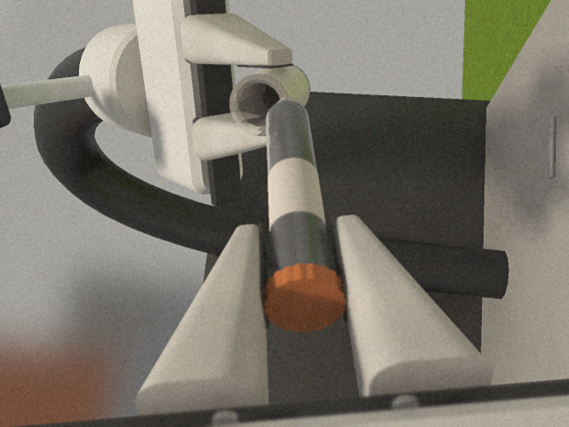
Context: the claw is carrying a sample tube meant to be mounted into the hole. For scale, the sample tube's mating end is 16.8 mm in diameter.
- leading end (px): (285, 101)
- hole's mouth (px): (259, 105)
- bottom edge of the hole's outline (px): (259, 127)
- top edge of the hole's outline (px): (258, 83)
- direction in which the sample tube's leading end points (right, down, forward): [-0.04, -0.64, 0.77]
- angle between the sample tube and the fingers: 0 degrees
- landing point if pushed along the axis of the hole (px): (287, 100)
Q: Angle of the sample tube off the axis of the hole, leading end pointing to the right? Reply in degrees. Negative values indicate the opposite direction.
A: -14
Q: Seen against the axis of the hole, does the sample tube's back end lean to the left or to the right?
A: right
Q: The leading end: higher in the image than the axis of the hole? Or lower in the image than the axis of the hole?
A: higher
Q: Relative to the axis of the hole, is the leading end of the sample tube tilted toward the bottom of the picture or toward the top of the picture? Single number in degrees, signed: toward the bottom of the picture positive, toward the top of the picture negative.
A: -19
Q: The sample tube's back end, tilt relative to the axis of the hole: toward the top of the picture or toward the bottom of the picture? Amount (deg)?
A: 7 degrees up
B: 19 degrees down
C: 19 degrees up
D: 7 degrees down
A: B
